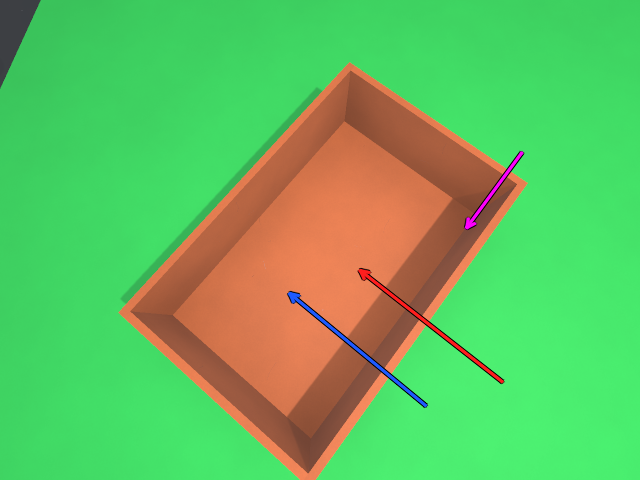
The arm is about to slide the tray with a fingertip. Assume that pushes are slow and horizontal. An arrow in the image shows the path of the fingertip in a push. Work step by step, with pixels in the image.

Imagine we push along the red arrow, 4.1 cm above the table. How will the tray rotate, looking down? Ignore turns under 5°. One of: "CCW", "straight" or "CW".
Center of mass: (330, 258)
Path: (502, 381) to (360, 270)
Looking along the push, its line passes 0.1 cm right of the center of mass.
That leaves almost no lever to turn it.
Answer: straight
